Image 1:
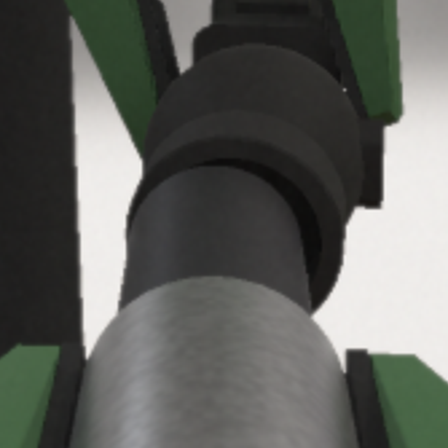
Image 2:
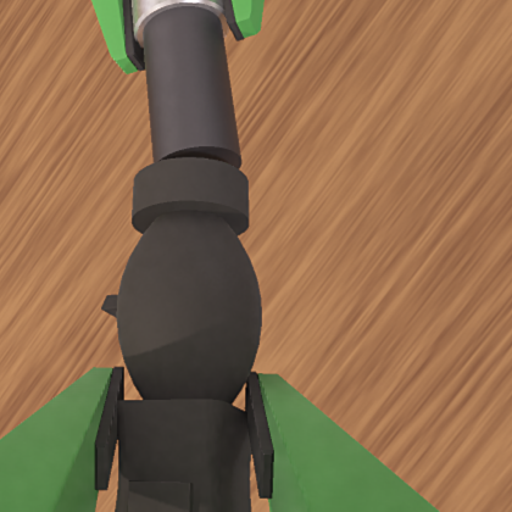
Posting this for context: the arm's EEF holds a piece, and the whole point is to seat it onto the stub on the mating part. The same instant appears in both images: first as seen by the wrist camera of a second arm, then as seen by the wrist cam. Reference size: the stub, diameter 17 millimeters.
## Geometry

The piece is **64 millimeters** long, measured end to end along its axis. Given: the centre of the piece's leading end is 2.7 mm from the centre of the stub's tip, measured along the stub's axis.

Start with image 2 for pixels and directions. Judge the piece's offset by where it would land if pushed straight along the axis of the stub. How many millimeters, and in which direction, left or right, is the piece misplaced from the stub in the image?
1.7 mm, left

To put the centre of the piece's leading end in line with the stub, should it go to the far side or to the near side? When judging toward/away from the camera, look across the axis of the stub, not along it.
Near side

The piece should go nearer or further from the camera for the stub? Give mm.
Nearer, 0.8 mm.

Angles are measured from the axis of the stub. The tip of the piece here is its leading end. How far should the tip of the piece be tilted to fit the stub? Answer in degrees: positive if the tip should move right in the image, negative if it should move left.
-6°

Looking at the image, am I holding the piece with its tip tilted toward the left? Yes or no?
No
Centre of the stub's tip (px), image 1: (214, 248)
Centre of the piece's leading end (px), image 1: (233, 241)
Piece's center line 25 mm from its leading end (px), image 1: (253, 158)
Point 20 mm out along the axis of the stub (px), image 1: (215, 183)
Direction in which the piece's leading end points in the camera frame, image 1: [-0.17, 0.21, -0.96]
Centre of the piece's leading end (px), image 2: (190, 182)
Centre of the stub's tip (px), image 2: (197, 167)
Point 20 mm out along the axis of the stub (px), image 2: (209, 266)
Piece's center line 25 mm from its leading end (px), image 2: (188, 310)
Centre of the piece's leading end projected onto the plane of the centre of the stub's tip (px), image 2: (189, 170)
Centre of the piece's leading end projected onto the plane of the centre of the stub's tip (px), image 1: (233, 251)

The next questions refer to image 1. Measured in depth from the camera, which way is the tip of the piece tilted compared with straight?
Away from the camera

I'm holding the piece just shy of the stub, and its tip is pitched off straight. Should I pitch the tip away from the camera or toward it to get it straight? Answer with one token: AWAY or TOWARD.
TOWARD
